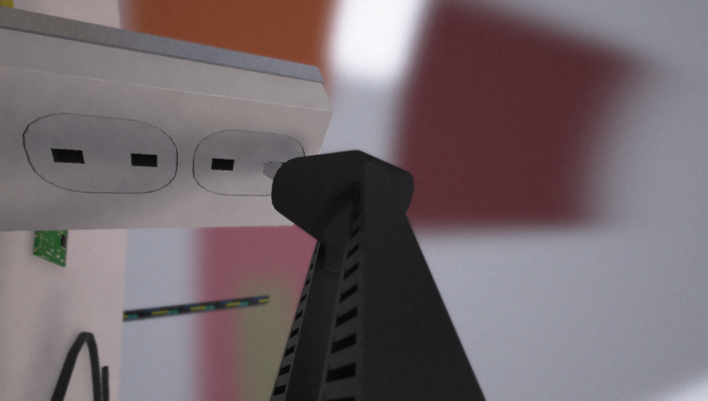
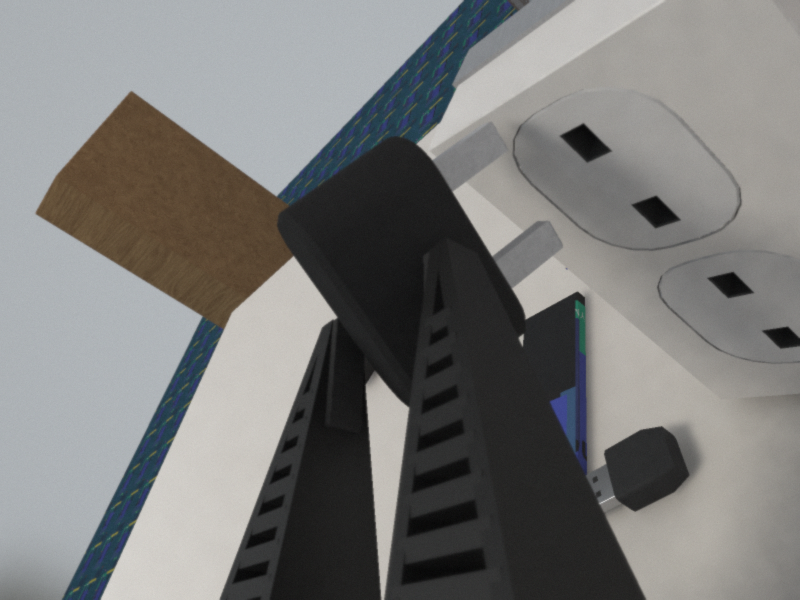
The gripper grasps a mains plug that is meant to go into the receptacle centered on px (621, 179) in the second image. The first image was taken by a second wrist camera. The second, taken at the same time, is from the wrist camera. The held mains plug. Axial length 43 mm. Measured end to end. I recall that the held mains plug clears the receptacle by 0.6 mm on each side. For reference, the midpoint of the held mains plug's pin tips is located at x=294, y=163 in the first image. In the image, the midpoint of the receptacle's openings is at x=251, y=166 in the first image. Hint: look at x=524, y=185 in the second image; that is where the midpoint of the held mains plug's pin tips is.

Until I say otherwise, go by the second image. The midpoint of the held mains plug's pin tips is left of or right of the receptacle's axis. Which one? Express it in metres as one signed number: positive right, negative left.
-0.0171

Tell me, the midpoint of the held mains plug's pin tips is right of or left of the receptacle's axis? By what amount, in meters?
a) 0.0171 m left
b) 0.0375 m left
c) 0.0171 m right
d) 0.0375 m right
a

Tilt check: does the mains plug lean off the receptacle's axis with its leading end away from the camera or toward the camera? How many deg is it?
Toward, 5°

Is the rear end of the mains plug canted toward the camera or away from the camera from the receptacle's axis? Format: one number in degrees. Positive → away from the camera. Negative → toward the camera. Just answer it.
5

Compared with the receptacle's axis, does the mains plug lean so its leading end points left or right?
Right

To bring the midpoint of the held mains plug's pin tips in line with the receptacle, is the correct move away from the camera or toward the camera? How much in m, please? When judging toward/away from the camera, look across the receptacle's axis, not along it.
Away, 0.0005 m
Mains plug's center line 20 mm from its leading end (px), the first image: x=326, y=182
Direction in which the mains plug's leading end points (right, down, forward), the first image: [-0.69, -0.39, 0.60]
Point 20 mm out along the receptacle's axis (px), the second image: x=598, y=260
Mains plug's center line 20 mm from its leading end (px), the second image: x=446, y=245
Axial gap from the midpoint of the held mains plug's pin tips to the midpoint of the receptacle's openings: 0.0085 m
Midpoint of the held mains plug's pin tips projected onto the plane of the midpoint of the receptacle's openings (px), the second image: x=536, y=153
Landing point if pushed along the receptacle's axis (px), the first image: x=289, y=149

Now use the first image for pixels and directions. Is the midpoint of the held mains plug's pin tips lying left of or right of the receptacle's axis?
Right

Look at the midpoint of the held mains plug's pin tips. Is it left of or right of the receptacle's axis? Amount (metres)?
Right, 0.0166 m
